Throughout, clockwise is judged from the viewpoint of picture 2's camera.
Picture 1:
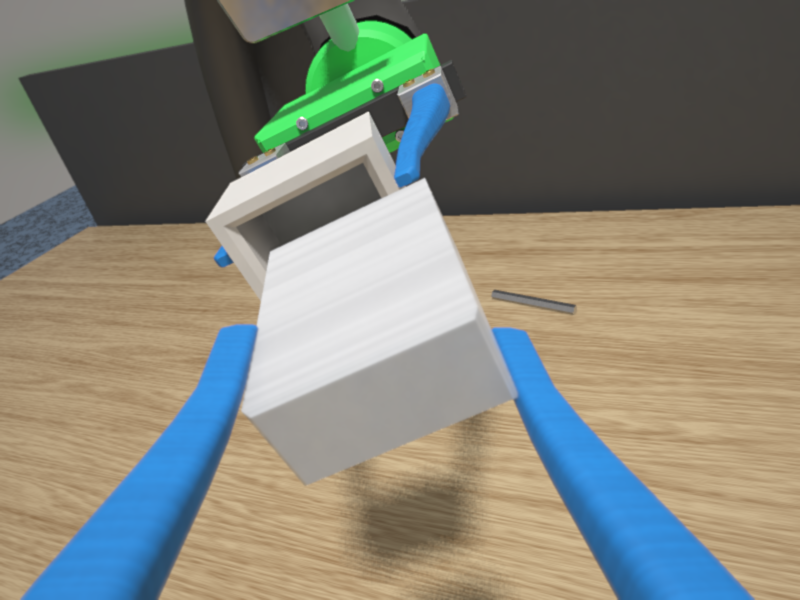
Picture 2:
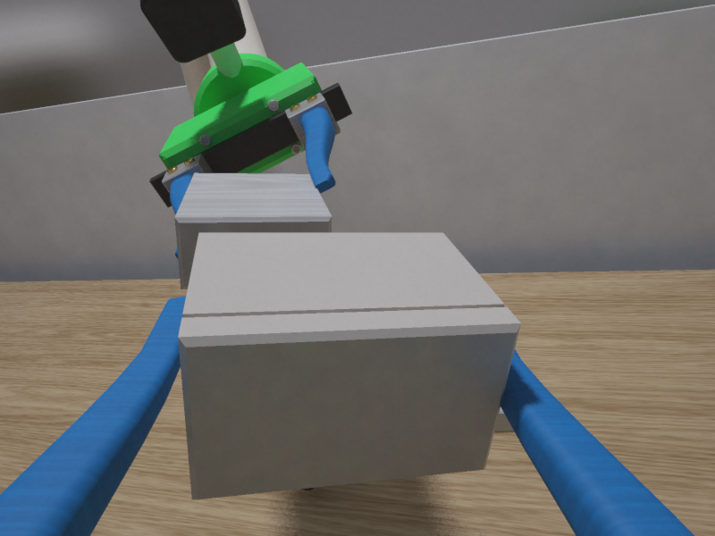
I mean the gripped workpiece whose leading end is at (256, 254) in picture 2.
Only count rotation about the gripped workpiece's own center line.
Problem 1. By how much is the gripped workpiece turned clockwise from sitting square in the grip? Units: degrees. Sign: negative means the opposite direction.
28.2
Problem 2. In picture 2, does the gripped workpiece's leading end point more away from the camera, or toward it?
toward
